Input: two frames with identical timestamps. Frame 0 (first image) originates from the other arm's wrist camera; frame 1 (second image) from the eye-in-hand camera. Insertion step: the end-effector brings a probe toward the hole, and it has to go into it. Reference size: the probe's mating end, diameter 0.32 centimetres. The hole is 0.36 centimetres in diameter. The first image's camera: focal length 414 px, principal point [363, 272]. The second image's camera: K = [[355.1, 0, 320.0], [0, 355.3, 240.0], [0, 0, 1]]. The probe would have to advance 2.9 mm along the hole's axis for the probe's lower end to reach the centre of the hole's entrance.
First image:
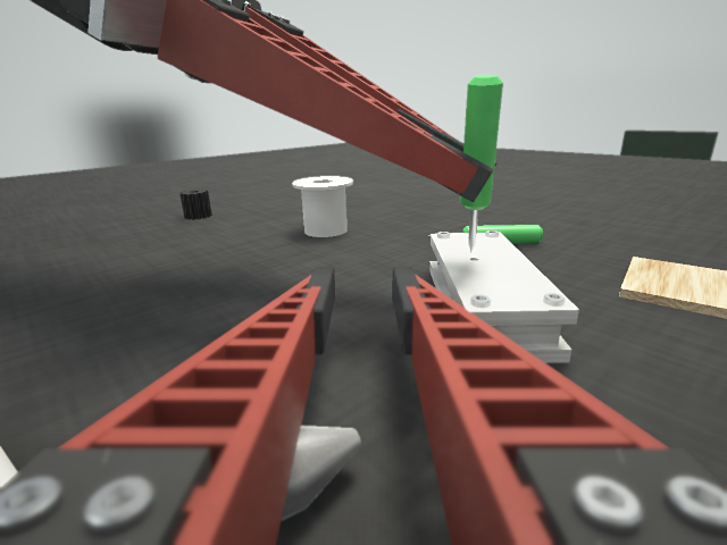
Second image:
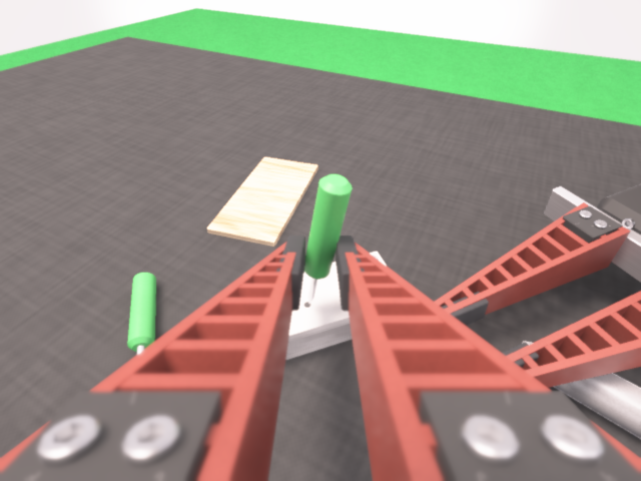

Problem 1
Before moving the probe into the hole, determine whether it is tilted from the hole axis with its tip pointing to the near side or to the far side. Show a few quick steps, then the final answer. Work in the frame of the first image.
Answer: If it were straight, the probe would be seen about 71° from end-on
It's seen about 62° from end-on
Its rear end leans 71 - 62 = 9° to the near side, so its tip points to the far side
Final answer: far side

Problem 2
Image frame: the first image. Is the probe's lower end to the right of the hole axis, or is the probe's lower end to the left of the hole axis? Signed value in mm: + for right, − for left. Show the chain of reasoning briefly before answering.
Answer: Tip at [470, 253], hole at [474, 259]
Gap along the axis ≈ 2.9 mm
Pushed straight in, it lands at [470, 259]
Its miss has a component of 3.7 px left
Scale that way ≈ 2.51 px/mm
Offset = 3.7 / 2.51 = 1.5 mm
Final answer: -1.5

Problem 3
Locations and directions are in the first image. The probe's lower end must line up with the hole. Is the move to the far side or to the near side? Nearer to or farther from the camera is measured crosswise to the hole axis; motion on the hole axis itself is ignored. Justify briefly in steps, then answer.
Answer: The first image: tip at [470, 253], hole at [474, 259]
The second image: tip at [309, 303], hole at [307, 304]
Let g be the gap along the axis, d the offset away from the first image's camera, and s the offset to the right in the first image
s ≈ -1.5 mm
In the first image it looks 2.4 mm out along the axis: 0.94 g + 0.34 d = 2.4
In the second image it looks 1.0 mm across the axis (right is positive): -1.0 d - 0.03 s = 1.0
Solving: g = 2.9 mm, d = -1.0 mm
Final answer: far side

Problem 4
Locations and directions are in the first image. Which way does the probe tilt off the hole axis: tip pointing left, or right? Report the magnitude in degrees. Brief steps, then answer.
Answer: Tip at [470, 253]
50 mm back along its center line: [481, 126]
If it were straight, that would be at [480, 123]
The difference has a component of 1.7 px right
At about 2.92 px/mm, that's 1.7 / 2.92 = 0.6 mm
Its rear end leans asin(0.6 / 50) = 1° that way, so its tip points left
Final answer: 1° left

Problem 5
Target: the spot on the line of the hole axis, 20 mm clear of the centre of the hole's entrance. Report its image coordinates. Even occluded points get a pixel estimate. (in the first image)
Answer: [477, 211]

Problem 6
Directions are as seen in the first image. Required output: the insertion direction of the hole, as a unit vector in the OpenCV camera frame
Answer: [0.03, 0.93, 0.38]

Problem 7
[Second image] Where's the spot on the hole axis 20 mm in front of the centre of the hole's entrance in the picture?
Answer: [306, 275]

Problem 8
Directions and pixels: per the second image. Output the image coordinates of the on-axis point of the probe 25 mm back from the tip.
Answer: [317, 264]

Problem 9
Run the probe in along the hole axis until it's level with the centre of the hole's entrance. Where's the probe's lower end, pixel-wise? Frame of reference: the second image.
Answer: [309, 307]

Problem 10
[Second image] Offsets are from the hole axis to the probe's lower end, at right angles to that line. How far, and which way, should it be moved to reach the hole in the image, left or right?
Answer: 1.0 mm left
